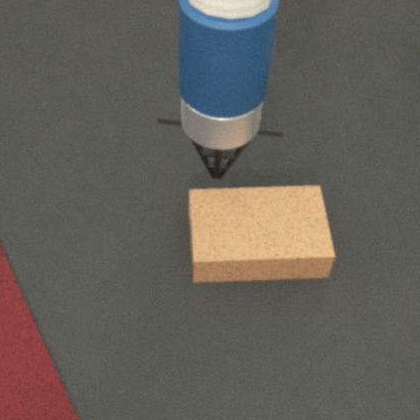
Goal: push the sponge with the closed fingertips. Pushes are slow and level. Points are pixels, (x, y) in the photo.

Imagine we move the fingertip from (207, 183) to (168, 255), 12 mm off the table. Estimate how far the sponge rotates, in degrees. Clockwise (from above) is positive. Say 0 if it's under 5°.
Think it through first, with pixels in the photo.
In the photo, it goes mostly down.
The center of mass is at (257, 233).
The push's line passes left of the center of mass.
Pushing down, left of the center of mass, turns it counterclockwise.
Answer: -36
